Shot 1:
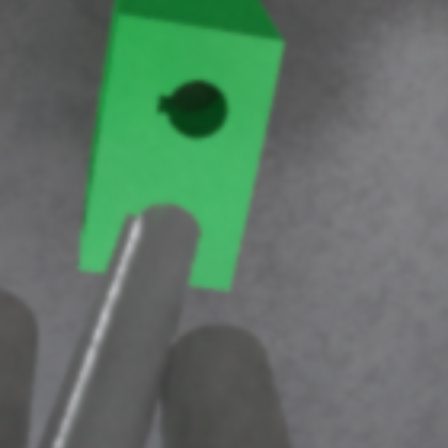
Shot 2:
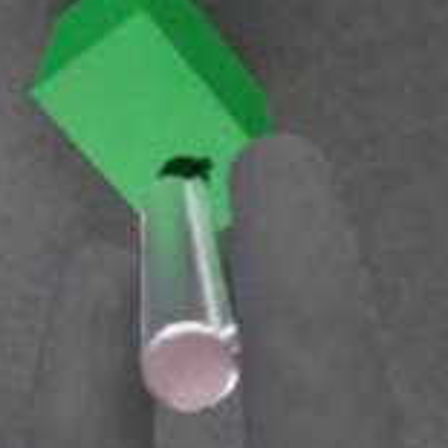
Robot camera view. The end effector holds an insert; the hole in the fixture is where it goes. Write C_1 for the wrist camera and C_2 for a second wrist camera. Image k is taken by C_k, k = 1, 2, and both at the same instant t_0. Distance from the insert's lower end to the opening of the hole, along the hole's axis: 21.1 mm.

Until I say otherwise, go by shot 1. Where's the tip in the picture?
(168, 229)
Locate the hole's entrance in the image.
(197, 109)
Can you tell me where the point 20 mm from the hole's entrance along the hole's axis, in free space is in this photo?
(209, 168)
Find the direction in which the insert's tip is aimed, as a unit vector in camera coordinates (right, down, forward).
[0.22, -0.53, 0.82]
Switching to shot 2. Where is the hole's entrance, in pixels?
(183, 178)
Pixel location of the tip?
(171, 203)
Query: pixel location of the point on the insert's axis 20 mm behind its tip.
(176, 253)
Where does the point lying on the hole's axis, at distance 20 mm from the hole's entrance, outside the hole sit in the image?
(185, 250)
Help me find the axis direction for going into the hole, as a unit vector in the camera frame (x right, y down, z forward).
[-0.03, -0.39, 0.92]
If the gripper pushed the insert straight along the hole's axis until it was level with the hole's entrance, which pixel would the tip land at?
(171, 131)
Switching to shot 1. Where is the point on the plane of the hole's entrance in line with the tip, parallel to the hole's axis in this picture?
(162, 159)
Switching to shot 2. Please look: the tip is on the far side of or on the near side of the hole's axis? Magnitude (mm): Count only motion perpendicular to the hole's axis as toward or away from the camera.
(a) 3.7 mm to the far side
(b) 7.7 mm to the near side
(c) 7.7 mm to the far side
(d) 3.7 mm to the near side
b
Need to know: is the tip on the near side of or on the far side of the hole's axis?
near side
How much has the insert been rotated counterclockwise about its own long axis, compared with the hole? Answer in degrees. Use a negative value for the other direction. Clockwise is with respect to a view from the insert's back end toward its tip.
-2
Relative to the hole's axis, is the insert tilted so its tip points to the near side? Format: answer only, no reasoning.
no
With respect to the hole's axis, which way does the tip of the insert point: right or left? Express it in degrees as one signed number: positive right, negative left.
-2
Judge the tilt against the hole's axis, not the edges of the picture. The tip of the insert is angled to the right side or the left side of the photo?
It is angled to the left side.
